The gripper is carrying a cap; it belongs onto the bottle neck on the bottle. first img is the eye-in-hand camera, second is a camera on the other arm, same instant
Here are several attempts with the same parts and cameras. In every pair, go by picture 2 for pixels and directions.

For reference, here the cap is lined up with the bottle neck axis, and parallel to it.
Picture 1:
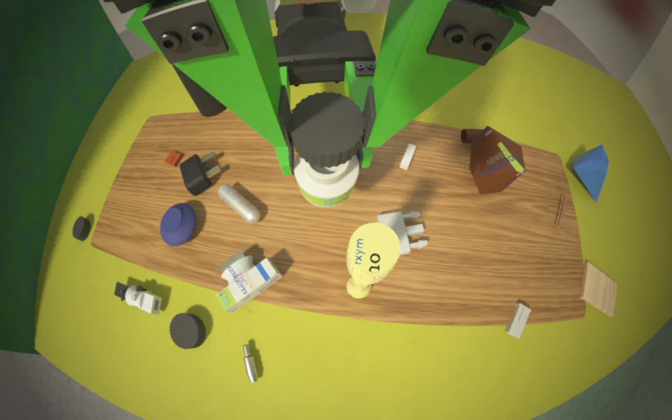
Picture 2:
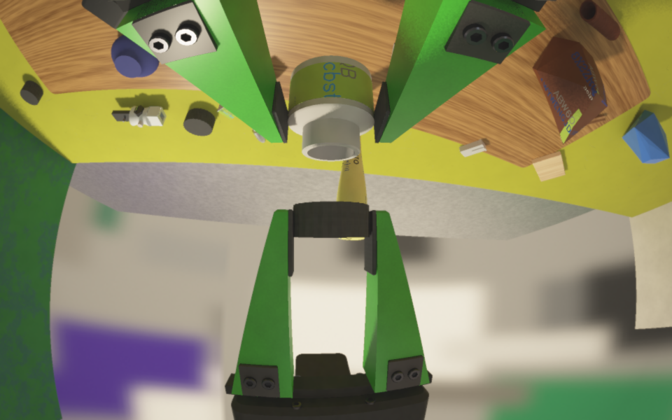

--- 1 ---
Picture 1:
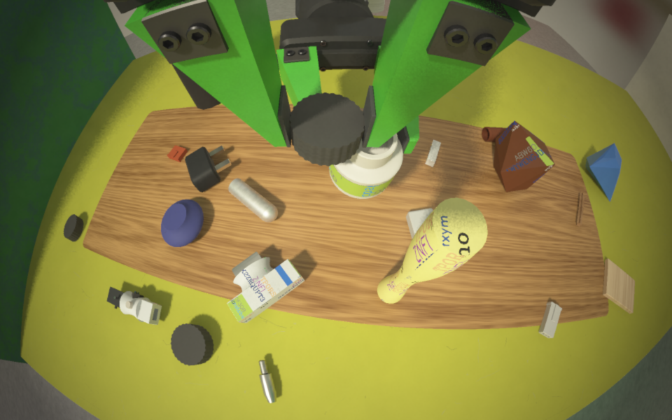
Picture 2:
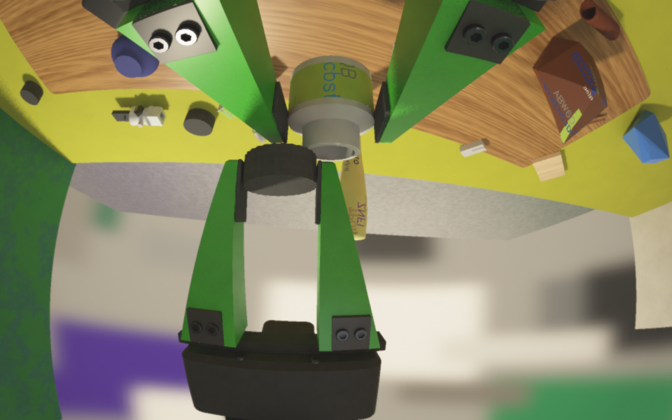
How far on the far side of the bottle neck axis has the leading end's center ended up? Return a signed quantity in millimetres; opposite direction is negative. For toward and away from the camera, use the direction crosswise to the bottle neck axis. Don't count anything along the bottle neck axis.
2.8

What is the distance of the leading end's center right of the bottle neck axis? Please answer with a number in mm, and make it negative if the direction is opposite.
-23.5

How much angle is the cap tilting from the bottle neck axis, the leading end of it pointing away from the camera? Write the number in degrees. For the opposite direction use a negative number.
6.0

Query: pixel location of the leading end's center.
(280, 158)

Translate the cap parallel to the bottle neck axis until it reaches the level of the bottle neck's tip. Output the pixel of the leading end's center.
(280, 154)

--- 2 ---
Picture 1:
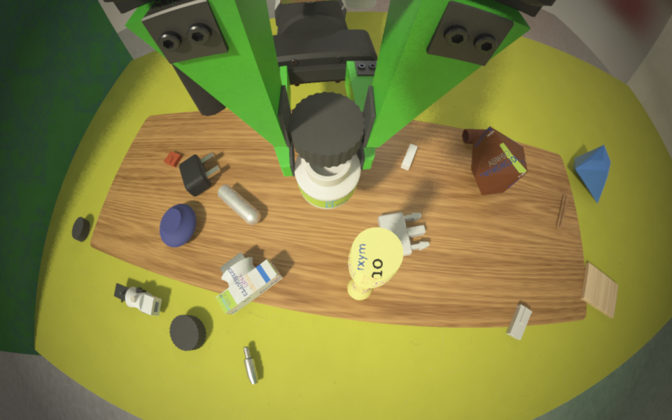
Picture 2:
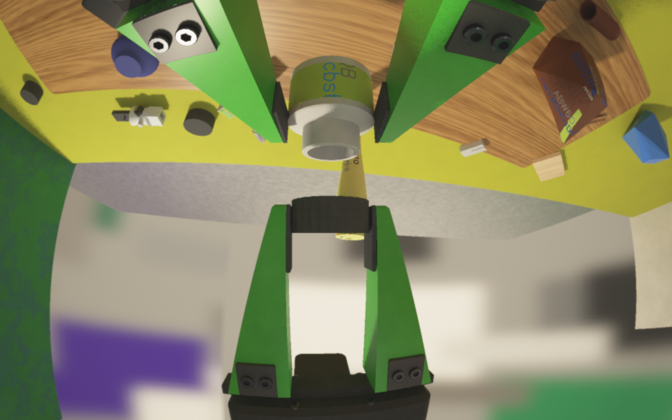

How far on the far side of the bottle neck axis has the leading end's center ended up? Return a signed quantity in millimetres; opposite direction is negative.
-2.1

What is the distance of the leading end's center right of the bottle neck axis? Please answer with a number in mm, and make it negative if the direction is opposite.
-0.4

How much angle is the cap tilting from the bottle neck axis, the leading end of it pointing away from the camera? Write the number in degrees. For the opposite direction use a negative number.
0.0

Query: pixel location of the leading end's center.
(330, 201)

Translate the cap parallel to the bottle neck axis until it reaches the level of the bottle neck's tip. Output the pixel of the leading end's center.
(330, 152)

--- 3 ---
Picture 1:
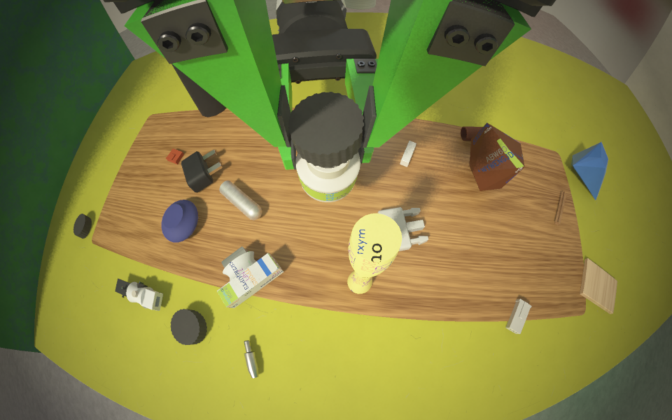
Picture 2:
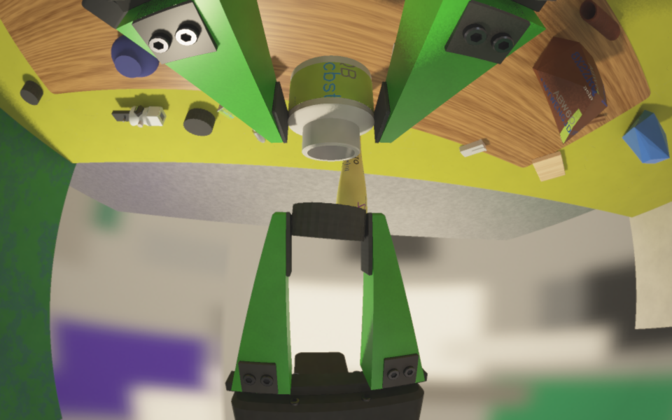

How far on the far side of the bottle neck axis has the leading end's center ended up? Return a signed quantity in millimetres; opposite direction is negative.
3.8

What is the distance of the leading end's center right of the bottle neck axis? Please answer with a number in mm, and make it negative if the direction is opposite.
-0.7

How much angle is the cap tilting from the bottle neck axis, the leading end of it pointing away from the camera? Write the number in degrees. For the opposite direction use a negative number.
1.7

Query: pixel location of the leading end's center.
(329, 208)

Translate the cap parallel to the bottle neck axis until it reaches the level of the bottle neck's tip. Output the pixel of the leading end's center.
(329, 155)
